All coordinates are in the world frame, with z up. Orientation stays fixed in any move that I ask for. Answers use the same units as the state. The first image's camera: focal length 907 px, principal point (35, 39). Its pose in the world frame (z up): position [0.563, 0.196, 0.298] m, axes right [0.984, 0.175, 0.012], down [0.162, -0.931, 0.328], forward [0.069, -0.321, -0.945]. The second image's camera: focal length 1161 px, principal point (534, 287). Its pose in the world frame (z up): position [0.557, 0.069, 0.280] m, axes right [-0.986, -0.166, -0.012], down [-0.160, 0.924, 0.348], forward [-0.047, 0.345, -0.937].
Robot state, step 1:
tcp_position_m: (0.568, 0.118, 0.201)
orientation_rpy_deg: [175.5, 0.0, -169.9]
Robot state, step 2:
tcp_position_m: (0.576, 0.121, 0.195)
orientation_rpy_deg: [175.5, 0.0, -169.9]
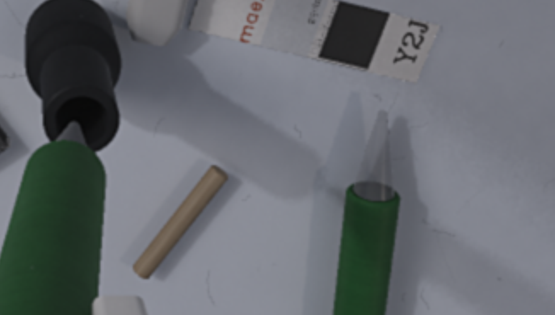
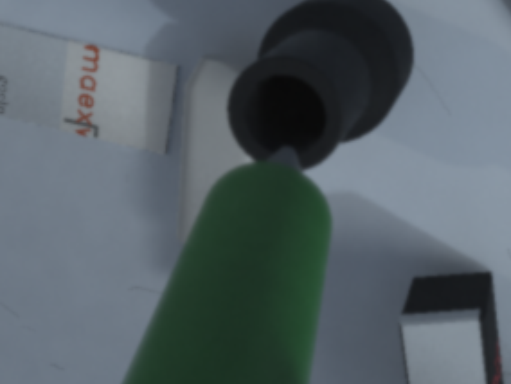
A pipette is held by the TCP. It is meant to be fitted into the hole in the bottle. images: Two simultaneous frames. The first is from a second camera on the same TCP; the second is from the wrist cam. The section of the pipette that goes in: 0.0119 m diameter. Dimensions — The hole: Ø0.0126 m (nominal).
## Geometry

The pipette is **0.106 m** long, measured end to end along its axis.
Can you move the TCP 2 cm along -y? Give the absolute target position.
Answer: (0.576, 0.101, 0.195)
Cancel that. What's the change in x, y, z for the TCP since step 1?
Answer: (0.008, 0.003, -0.006)
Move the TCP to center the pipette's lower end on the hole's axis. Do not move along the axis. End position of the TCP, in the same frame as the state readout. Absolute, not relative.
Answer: (0.579, 0.118, 0.195)
